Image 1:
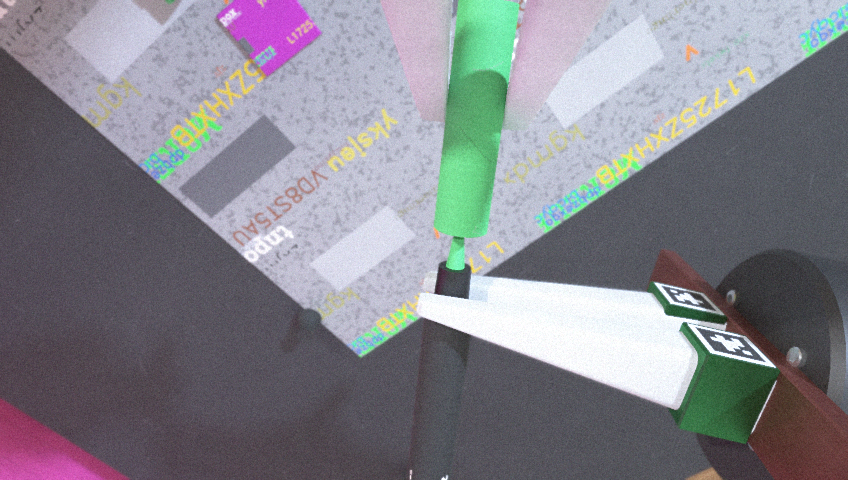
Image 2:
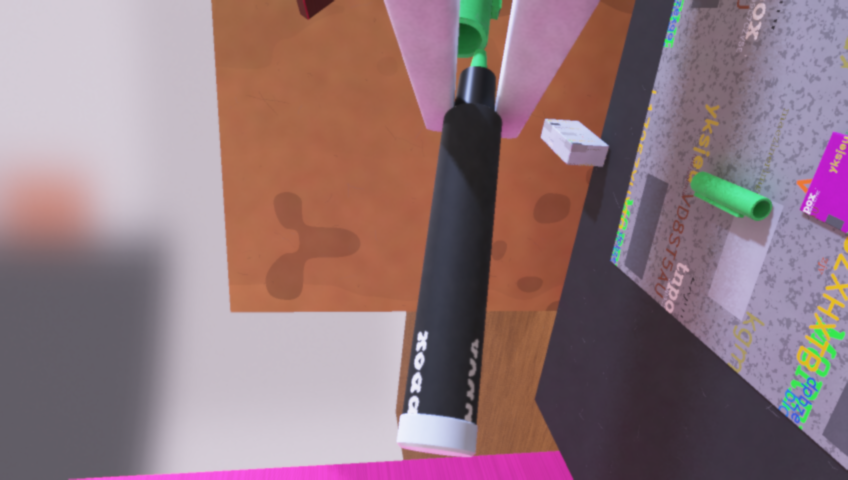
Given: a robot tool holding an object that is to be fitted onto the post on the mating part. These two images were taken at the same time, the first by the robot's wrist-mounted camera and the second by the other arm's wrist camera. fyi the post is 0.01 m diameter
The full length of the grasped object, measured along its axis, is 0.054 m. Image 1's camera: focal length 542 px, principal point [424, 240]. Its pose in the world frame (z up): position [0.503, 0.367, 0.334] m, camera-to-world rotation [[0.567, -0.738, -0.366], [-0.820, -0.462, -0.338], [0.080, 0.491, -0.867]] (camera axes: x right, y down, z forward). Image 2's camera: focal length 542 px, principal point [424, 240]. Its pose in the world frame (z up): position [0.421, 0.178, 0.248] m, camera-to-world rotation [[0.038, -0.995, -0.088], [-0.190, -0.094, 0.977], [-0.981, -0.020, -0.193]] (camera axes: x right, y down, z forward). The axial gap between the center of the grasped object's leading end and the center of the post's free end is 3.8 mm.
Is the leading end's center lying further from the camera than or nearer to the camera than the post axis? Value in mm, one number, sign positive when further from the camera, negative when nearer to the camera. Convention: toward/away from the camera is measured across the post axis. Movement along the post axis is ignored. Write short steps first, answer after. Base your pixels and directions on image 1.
Image 1: leading end at [460, 229], post at [458, 237]
Image 2: leading end at [460, 39], post at [480, 53]
Let g be the gap along the axis, d the offset away from image 1's camera, and s the offset to the right in image 1
s ≈ 0.1 mm
In image 1 it looks 2.1 mm out along the axis: 0.95 g + 0.3 d = 2.1
In image 2 it looks -5.3 mm across the axis (right is positive): 1.0 d = -5.3
Solving: g = 3.9 mm, d = -5.3 mm
Answer: -5.3
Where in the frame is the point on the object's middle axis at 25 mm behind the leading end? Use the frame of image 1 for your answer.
[472, 130]
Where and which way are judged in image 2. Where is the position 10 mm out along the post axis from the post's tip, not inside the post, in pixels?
[483, 23]
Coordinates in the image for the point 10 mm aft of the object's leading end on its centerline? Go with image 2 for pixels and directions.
[464, 10]
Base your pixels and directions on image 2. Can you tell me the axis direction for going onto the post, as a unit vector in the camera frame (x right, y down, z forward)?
[-0.13, 0.90, -0.41]
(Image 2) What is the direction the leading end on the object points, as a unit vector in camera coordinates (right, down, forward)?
[-0.13, 0.90, -0.41]
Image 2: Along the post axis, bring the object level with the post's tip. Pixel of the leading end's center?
[459, 51]
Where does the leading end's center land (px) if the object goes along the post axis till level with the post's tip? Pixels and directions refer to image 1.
[458, 243]
